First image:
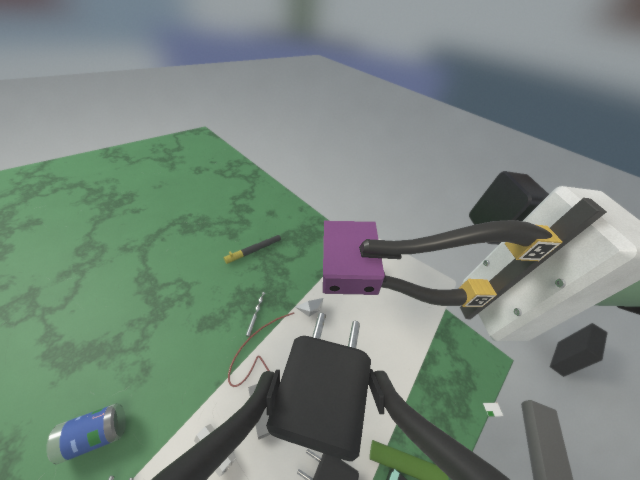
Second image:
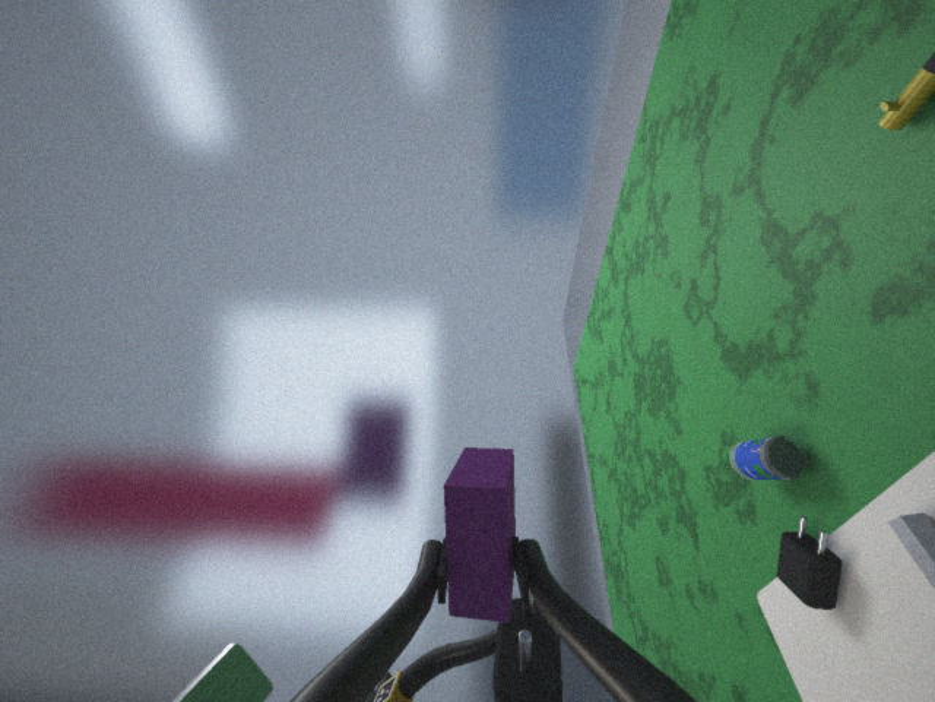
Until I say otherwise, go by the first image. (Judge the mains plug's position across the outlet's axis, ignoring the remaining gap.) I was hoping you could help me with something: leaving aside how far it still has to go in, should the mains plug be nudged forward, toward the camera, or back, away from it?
forward

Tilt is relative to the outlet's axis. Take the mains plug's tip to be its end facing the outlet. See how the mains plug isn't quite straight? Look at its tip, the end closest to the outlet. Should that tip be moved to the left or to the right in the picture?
Left

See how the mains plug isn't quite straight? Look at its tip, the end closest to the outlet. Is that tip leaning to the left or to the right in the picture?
Right

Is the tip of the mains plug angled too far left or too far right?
Too far right

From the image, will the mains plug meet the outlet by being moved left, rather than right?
No
